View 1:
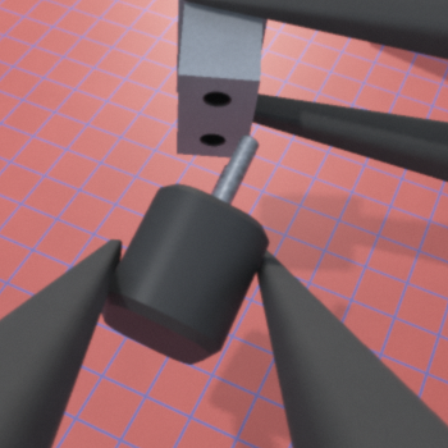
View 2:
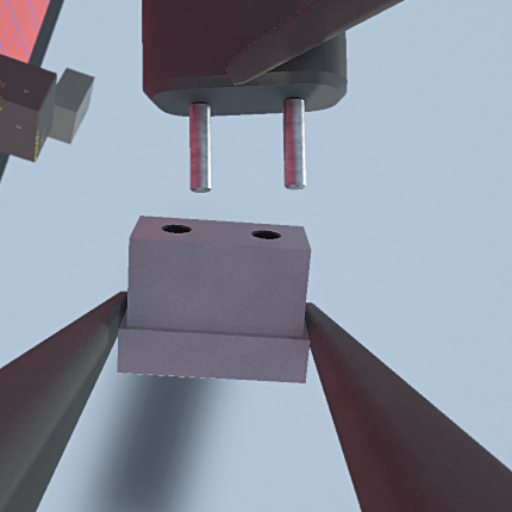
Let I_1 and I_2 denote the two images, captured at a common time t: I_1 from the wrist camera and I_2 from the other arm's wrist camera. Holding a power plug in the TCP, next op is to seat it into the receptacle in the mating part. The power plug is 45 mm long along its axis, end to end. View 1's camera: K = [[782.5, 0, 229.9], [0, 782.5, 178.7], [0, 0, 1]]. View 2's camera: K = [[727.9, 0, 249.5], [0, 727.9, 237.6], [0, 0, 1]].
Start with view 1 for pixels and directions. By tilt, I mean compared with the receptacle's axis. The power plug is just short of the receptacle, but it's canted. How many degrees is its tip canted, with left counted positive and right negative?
-22°

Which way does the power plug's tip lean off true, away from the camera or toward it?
Toward

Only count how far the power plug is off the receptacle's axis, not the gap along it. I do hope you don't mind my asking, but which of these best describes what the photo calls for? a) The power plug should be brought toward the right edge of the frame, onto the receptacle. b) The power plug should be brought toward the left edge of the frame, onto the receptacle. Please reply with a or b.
b

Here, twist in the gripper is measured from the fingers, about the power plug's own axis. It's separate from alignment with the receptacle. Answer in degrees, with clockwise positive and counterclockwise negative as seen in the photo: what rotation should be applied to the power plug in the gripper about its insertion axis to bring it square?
-7°

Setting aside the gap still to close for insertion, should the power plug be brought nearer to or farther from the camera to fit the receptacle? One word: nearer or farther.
farther

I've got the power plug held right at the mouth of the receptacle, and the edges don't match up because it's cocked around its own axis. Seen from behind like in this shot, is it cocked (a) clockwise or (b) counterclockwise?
a

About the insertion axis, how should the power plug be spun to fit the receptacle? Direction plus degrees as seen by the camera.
CCW 8°
